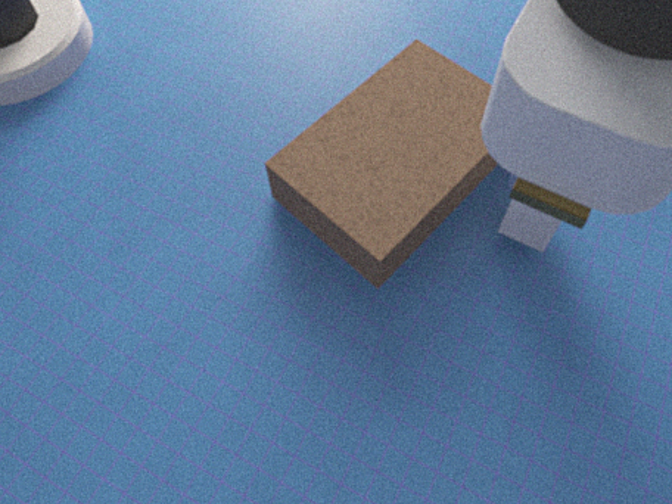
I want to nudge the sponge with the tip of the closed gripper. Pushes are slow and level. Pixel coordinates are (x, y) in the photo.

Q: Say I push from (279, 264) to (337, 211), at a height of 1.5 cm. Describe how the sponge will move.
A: It slides along with almost no turn.
